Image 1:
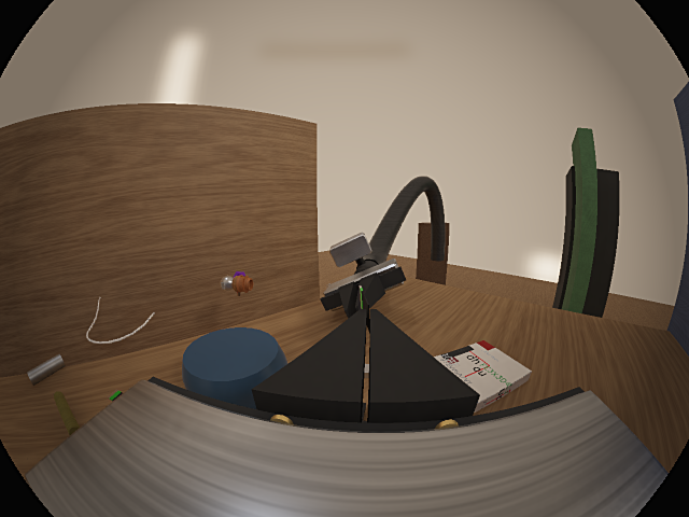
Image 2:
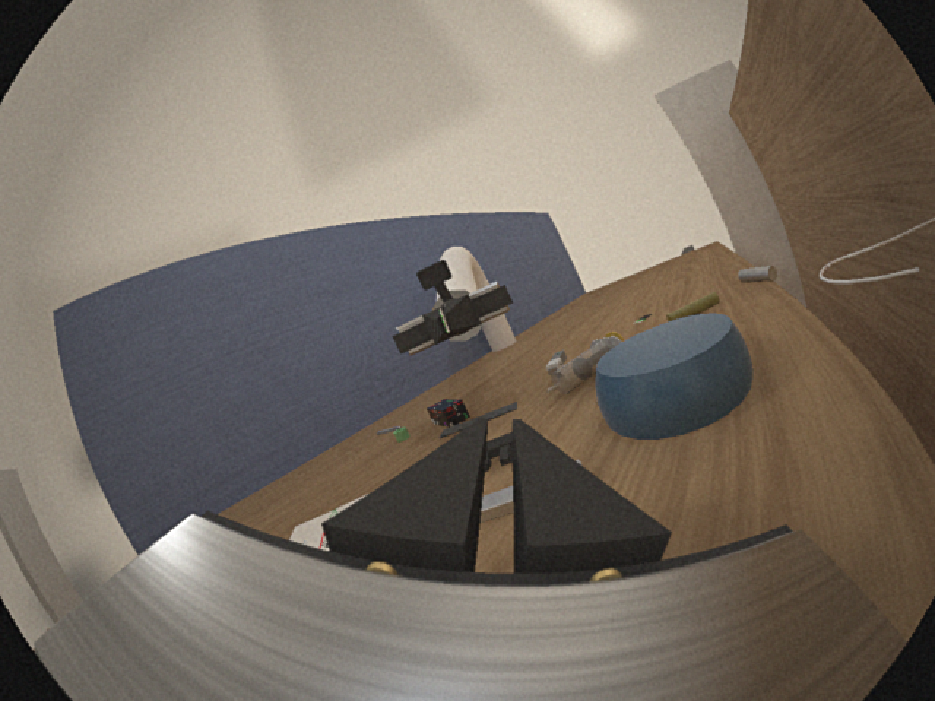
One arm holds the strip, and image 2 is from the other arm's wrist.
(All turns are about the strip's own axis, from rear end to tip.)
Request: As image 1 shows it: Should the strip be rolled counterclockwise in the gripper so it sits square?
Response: no
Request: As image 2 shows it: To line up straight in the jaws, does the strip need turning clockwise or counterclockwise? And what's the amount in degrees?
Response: counterclockwise, 4°
